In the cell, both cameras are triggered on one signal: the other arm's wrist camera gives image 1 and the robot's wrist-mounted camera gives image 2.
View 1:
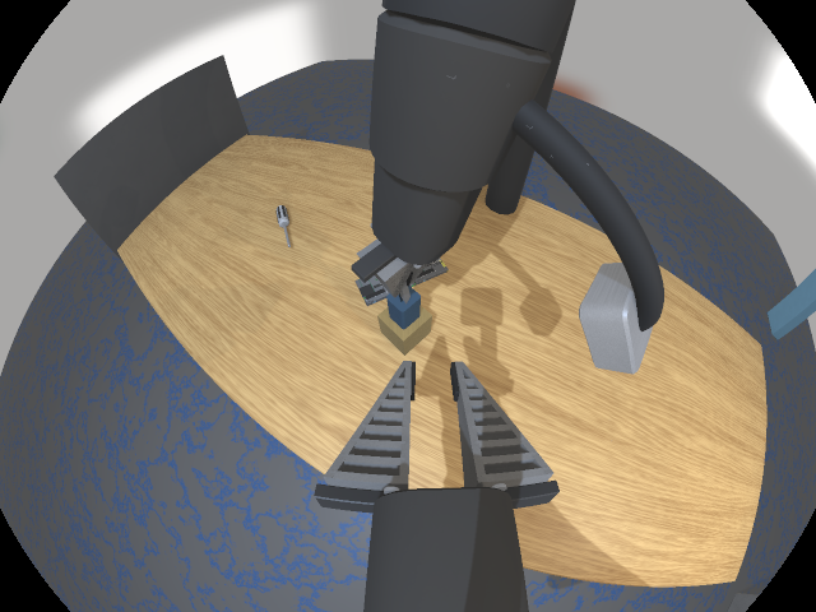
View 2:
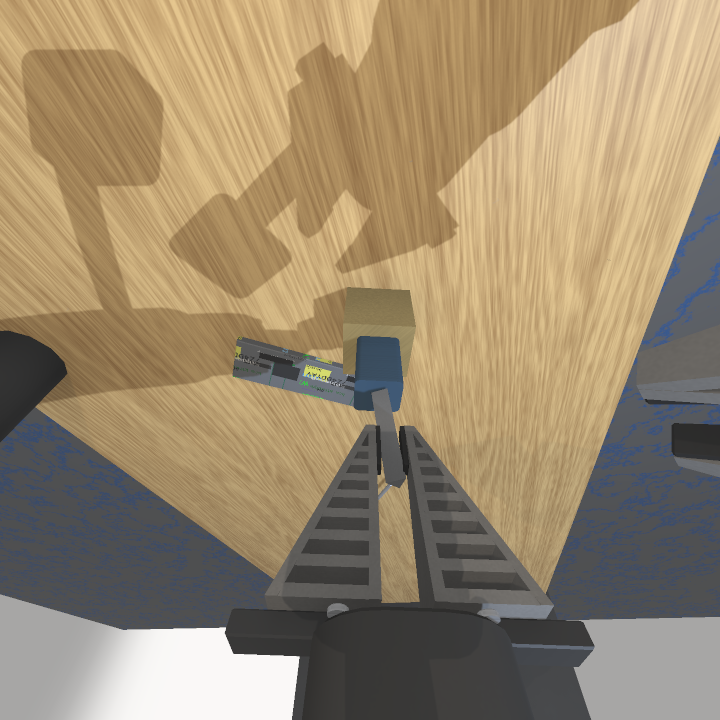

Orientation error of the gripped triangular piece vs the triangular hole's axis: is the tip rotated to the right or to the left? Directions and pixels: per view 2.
left
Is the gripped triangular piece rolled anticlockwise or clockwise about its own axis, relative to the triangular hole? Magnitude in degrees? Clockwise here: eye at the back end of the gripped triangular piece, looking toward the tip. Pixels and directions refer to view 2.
19 degrees anticlockwise
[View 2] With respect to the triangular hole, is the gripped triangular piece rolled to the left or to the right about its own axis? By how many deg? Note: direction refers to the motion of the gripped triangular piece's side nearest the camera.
19 degrees left
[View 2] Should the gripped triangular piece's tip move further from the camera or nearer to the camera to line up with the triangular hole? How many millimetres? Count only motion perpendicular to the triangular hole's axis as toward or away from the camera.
5 mm further
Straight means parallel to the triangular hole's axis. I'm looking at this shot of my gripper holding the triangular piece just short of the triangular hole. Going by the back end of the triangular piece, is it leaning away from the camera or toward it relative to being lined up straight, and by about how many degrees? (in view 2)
Away from the camera, 2°
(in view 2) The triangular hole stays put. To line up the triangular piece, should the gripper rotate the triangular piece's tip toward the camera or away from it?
Rotate the tip 2° away from the camera.
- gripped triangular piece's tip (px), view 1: (406, 299)
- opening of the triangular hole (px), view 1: (402, 297)
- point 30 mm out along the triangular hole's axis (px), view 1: (401, 278)
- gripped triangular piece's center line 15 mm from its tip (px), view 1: (403, 291)
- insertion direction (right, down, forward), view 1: [0.02, 0.51, 0.86]
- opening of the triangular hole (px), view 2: (379, 397)
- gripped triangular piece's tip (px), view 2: (380, 393)
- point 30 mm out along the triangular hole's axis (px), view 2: (380, 445)
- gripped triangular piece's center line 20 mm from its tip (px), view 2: (386, 425)
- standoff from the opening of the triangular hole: 2 mm
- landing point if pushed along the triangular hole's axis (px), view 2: (380, 391)
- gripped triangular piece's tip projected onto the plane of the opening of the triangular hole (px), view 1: (406, 300)
